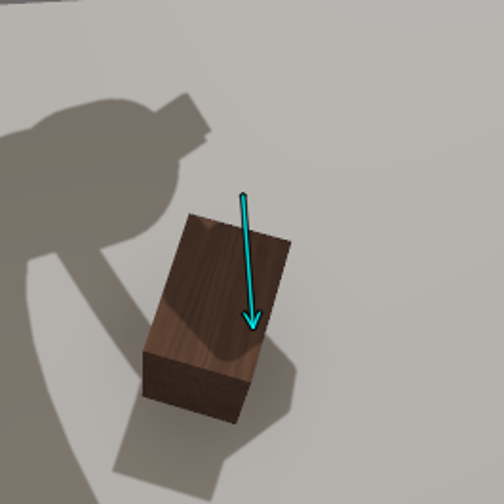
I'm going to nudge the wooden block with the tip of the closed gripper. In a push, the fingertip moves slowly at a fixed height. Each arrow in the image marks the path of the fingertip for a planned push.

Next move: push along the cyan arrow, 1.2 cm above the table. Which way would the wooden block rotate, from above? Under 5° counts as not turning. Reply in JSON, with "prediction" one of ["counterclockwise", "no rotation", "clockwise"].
{"prediction": "clockwise"}
